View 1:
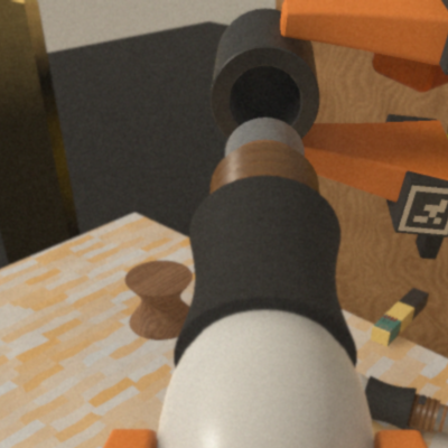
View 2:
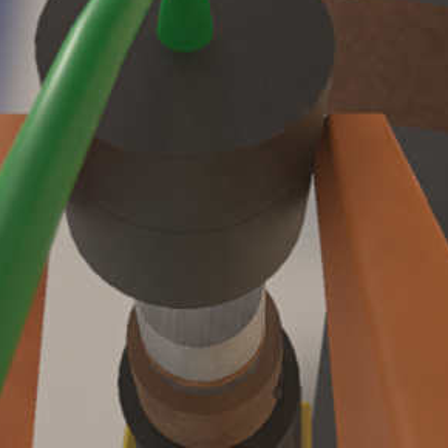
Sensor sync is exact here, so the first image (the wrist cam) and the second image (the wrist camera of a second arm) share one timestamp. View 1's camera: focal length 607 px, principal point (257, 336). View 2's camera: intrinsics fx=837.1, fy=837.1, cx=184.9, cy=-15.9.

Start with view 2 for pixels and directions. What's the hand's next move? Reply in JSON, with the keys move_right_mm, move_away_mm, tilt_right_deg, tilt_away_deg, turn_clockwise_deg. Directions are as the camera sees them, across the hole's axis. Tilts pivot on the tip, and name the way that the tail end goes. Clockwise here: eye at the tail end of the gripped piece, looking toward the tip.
{"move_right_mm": -1.9, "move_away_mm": 0.2, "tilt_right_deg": -3, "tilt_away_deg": 1, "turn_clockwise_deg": 0}
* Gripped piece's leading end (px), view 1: (264, 152)
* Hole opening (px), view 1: (265, 103)
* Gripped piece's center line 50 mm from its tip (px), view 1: (265, 298)
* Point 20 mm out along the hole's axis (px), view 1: (264, 138)
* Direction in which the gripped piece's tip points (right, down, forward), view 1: [0.01, -0.74, 0.67]
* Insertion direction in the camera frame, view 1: [0.01, -0.70, 0.71]
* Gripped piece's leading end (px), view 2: (198, 283)
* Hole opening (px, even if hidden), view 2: (185, 193)
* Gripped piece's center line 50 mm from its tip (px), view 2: (212, 411)
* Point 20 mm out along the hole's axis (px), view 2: (185, 270)
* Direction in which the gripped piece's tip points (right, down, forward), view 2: [-0.06, -0.72, -0.70]
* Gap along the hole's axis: 23.4 mm
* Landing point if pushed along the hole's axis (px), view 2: (201, 195)
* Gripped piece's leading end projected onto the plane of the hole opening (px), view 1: (265, 110)
